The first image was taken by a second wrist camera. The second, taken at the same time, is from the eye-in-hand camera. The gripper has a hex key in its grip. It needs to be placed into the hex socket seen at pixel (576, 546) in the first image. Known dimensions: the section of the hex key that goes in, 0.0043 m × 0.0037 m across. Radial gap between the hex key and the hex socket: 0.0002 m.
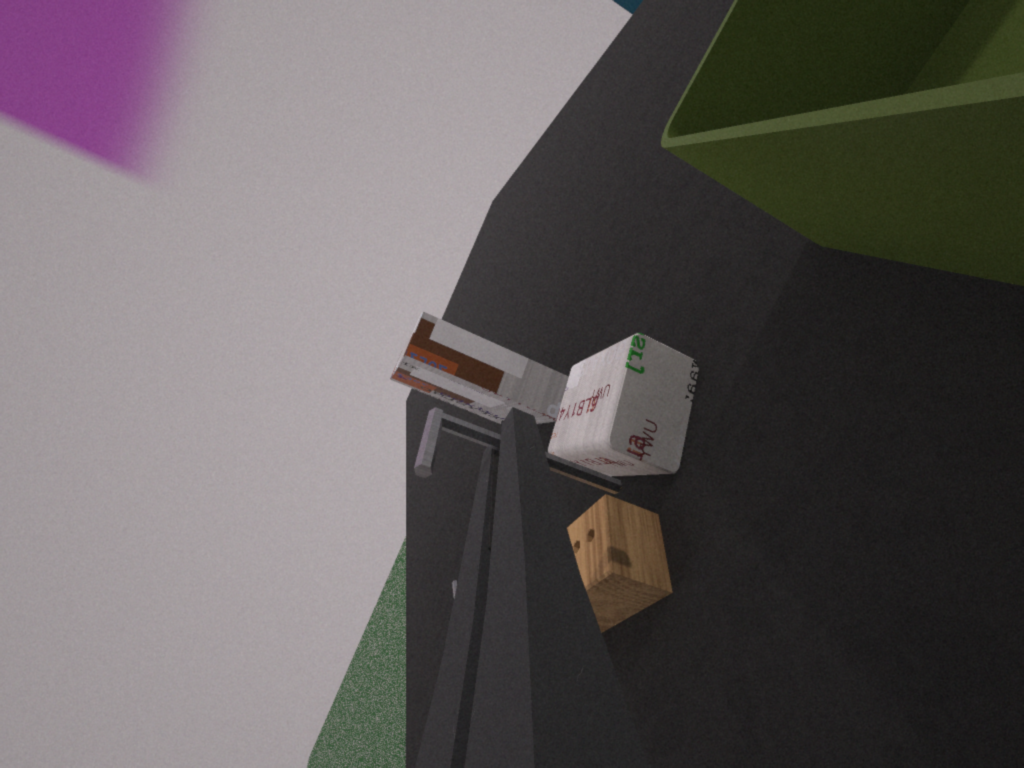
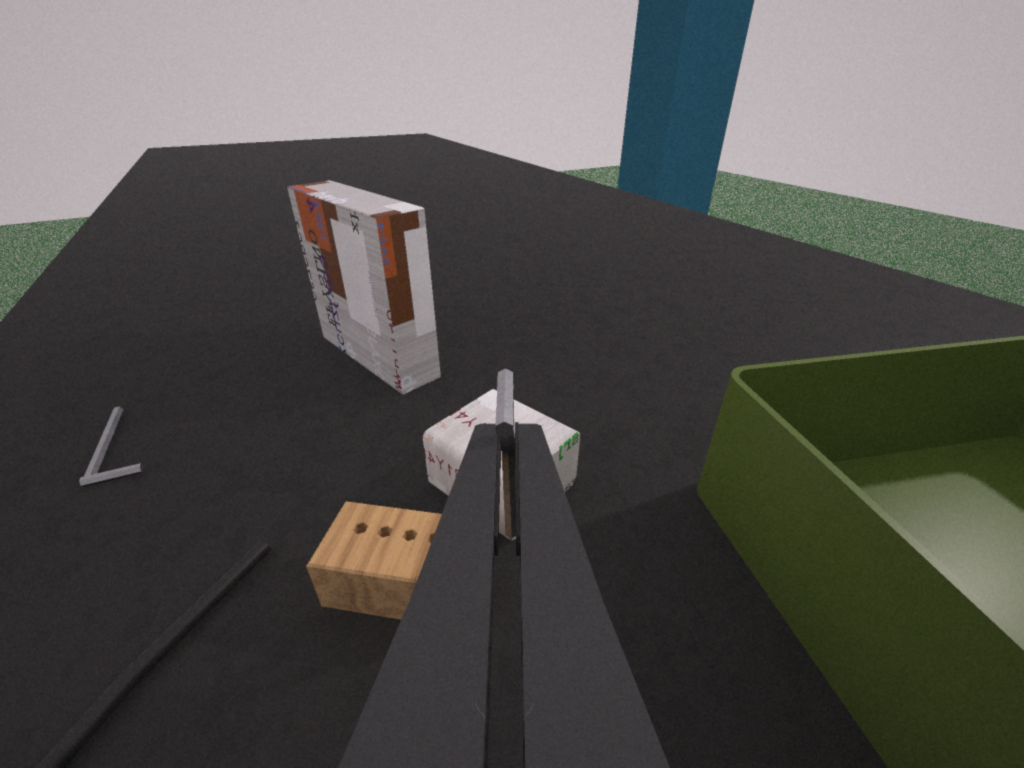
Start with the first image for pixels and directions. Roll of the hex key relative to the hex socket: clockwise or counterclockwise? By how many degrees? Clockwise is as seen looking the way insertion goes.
9° counterclockwise
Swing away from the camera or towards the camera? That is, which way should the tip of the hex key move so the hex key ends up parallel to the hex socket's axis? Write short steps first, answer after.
Tip at (618, 487)
50 mm back along its center line: (455, 426)
If it were straight, that would be at (456, 424)
The difference has a component of 1.1 px away from the camera
At about 0.76 px/mm, that's 1.1 / 0.76 = 1.4 mm
Its tail end leans asin(1.4 / 50) = 2° that way, so its tip points towards the camera
=> Away
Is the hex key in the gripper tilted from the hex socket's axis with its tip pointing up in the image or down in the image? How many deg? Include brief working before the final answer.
Tip at (618, 487)
50 mm back along its center line: (455, 426)
If it were straight, that would be at (456, 424)
The difference has a component of 2.0 px down in the image
At about 3.87 px/mm, that's 2.0 / 3.87 = 0.5 mm
Its tail end leans asin(0.5 / 50) = 1° that way, so its tip points up in the image
=> 1° up
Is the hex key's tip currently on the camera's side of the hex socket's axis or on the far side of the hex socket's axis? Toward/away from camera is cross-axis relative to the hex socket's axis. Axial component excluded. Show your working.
The first image: tip at (618, 487), hex socket at (576, 546)
The second image: tip at (511, 533), hex socket at (409, 534)
Let g be the gap along the axis, d the offset away from the first image's camera, and s the offset downward in the first image
s ≈ -21.0 mm
In the first image it looks -6.9 mm out along the axis: 0.88 g + 0.47 d + 0.03 s = -6.9
In the second image it looks 29.8 mm across the axis (right is positive): -0.41 d - 0.91 s = 29.8
Solving: g = 6.8 mm, d = -26.1 mm
=> Camera's side
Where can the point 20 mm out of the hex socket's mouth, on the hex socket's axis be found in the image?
(522, 528)
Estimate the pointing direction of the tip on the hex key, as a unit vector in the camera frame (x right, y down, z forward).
[0.90, 0.37, 0.23]
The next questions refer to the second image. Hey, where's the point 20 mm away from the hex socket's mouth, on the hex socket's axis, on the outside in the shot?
(402, 490)
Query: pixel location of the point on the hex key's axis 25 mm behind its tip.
(509, 472)
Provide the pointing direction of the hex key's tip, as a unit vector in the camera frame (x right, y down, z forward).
[0.03, 0.84, 0.54]
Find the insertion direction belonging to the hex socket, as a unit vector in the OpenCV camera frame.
[0.00, 0.84, 0.55]
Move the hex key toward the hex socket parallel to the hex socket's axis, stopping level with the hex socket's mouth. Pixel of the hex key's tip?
(511, 547)
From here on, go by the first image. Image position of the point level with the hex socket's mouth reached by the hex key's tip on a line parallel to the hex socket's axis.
(638, 495)
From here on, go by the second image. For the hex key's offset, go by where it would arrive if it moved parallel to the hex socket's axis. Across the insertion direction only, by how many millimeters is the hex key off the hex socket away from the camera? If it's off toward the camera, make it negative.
-10.4 mm
